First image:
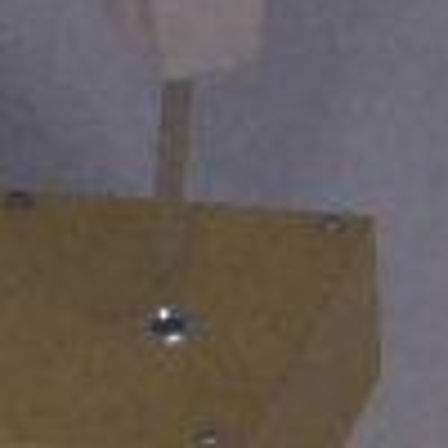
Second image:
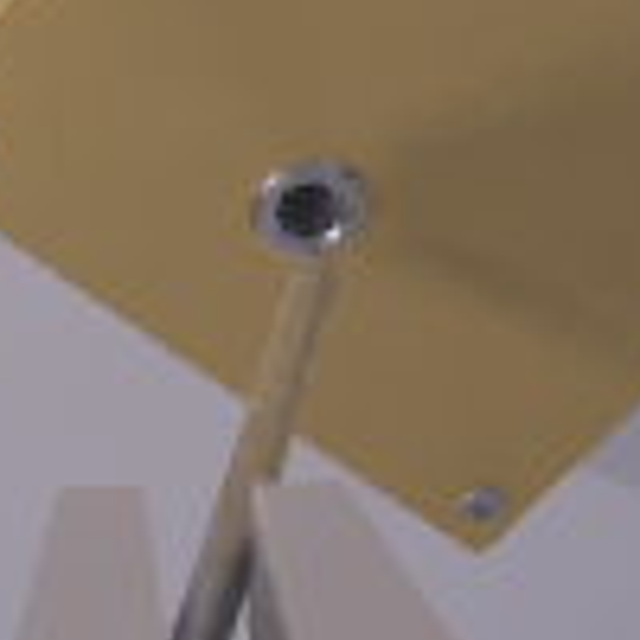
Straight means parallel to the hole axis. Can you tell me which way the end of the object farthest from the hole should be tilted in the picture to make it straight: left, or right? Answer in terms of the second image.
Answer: Right
